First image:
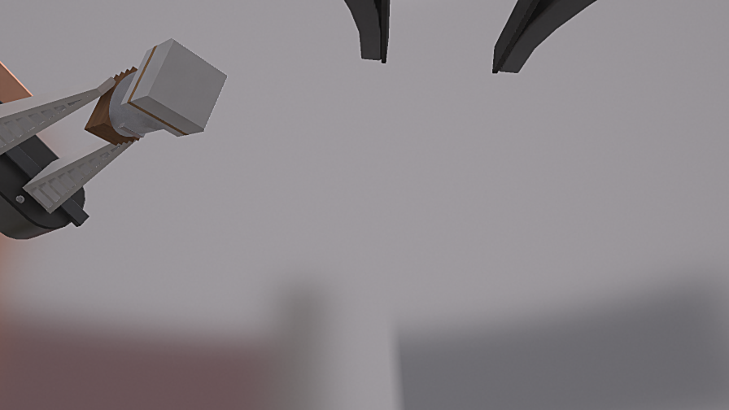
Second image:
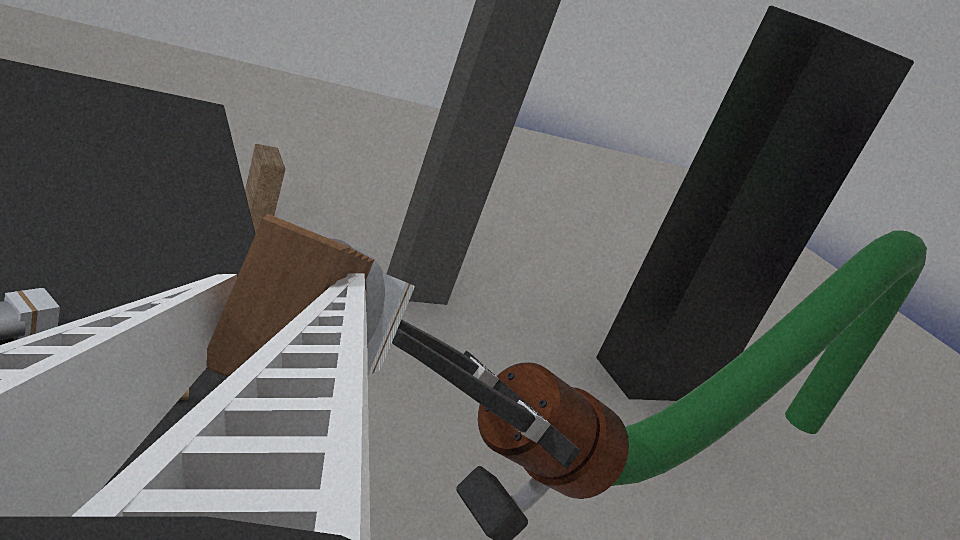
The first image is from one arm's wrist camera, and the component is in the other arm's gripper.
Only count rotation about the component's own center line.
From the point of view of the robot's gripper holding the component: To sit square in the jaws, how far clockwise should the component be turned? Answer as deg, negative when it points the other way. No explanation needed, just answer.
-22.3

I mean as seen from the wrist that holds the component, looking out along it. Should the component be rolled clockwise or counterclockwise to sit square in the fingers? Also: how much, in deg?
Counterclockwise, 22.3°

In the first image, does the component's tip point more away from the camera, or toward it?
Toward
